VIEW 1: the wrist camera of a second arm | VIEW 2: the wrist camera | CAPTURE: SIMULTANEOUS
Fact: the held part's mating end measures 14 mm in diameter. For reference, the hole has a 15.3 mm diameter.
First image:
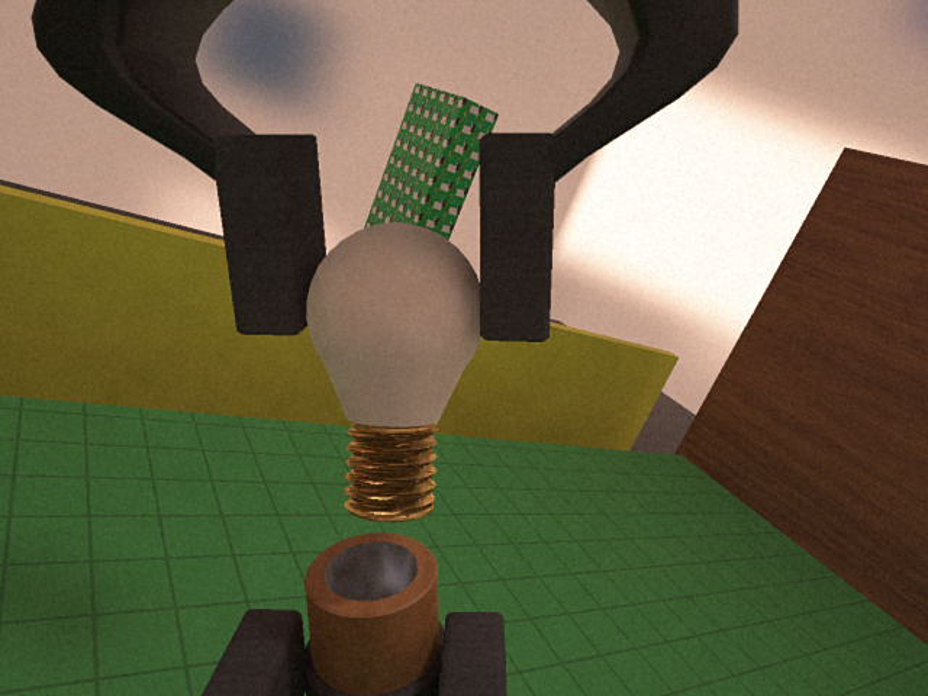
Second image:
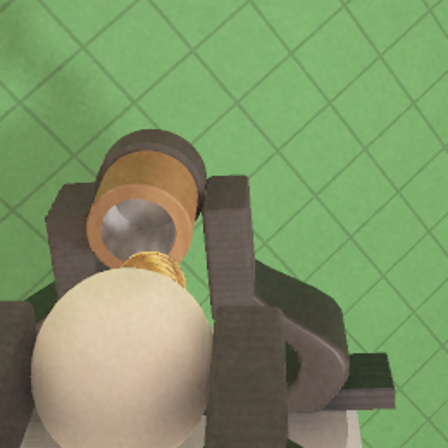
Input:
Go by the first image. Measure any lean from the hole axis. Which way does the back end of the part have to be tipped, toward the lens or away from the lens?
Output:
Toward the lens

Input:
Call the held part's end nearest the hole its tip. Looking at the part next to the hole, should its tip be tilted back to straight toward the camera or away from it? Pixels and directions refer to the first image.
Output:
Its tip should be tilted back away from the camera.

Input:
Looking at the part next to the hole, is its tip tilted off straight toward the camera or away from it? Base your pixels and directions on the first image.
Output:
Its tip is tilted off toward the camera.

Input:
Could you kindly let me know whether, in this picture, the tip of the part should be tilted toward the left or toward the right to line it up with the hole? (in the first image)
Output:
The tip should be tilted toward the right.

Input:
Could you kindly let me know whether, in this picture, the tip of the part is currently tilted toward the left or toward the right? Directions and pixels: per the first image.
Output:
The tip is tilted toward the left.

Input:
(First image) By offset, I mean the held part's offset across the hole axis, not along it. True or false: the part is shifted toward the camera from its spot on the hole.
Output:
True

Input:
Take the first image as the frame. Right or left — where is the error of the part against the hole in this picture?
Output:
Right

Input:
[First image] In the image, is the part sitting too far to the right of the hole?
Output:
Yes

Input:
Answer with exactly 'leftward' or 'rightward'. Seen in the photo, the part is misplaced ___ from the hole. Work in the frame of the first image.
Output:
rightward
